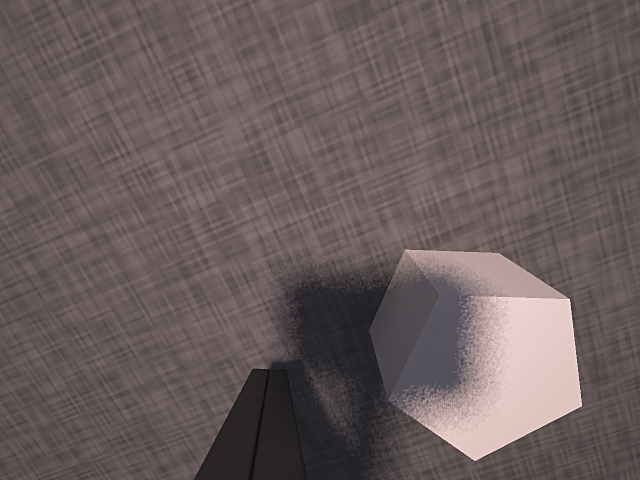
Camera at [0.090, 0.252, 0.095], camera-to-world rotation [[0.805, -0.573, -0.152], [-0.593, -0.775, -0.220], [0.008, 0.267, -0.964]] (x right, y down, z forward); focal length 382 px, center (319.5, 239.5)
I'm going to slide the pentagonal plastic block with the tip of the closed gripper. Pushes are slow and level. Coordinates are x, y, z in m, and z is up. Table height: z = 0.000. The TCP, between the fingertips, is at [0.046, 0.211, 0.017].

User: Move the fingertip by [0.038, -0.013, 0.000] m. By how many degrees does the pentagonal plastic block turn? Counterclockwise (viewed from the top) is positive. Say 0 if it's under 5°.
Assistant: 0
